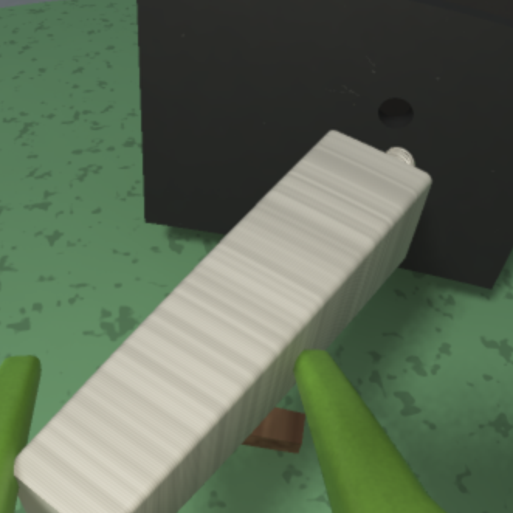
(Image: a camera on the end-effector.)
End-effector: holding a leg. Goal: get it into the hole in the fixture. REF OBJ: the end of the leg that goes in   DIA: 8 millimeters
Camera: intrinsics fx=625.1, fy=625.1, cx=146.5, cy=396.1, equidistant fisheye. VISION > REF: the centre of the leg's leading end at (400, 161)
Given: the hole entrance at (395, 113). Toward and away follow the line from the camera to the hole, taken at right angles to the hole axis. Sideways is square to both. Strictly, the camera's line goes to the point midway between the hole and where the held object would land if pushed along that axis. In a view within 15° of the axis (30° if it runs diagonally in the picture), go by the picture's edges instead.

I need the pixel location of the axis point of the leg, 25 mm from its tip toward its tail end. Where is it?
(357, 208)
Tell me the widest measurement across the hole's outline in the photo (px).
35
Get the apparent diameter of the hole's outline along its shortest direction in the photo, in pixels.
31
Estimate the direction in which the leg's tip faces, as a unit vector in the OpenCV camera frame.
[0.63, -0.65, 0.42]
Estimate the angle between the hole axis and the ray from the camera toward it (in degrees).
29
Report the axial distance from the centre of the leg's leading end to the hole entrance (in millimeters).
21
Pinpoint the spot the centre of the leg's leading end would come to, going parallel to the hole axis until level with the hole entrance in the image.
(395, 120)
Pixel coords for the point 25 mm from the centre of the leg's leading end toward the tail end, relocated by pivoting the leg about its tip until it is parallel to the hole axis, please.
(405, 225)
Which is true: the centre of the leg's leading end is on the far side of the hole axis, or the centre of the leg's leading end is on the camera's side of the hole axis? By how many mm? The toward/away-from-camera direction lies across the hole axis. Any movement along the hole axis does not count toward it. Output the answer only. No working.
2 mm to the far side
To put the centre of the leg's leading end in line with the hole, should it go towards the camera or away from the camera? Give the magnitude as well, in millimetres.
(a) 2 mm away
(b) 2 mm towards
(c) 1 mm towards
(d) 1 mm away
b
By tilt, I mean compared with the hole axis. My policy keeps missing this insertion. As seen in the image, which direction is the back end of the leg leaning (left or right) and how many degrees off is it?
Left, 24 degrees
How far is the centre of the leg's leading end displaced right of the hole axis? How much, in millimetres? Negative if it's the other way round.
0
